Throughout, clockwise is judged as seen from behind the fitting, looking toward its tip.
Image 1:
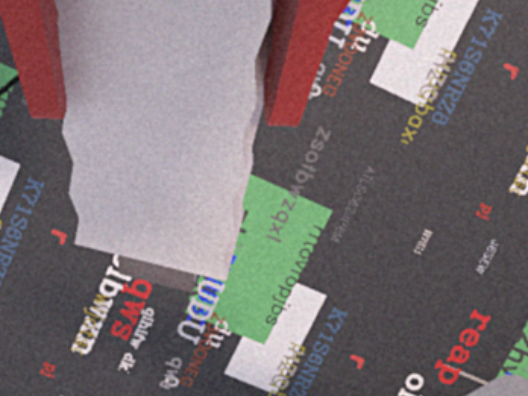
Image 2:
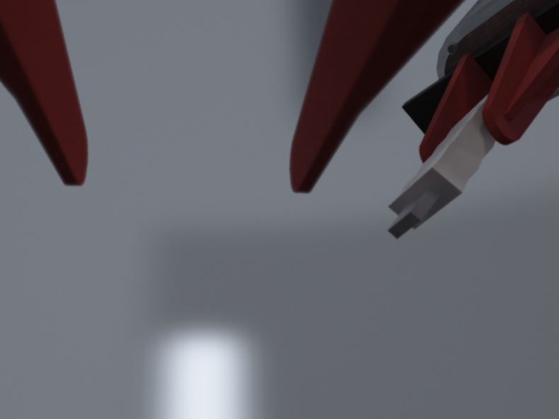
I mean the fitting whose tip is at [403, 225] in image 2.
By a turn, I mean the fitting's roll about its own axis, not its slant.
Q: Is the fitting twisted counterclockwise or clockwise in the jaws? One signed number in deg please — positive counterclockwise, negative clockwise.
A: -14
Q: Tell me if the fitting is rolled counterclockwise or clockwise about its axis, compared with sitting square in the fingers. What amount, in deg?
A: clockwise, 14°
